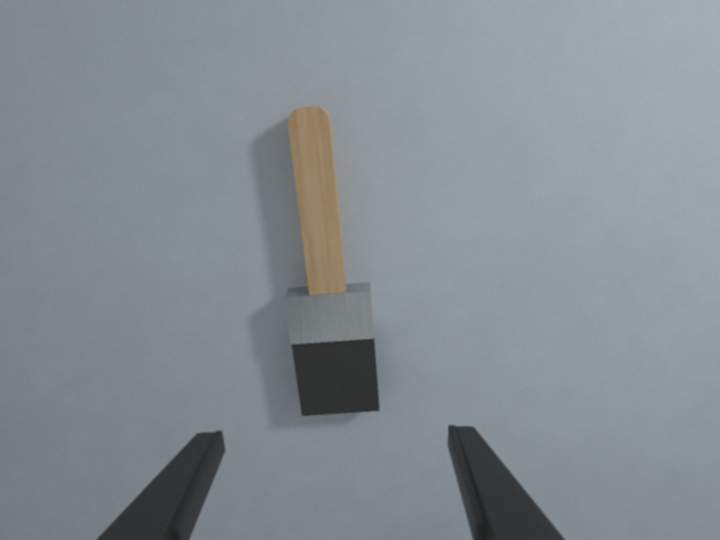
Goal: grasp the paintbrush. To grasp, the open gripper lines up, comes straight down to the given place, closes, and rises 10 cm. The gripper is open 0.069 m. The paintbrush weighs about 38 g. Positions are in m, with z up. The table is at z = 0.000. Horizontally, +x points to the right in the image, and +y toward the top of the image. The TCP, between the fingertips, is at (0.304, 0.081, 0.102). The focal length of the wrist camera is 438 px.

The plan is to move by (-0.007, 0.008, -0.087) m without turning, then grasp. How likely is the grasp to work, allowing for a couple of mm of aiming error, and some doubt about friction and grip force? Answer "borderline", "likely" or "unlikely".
unlikely
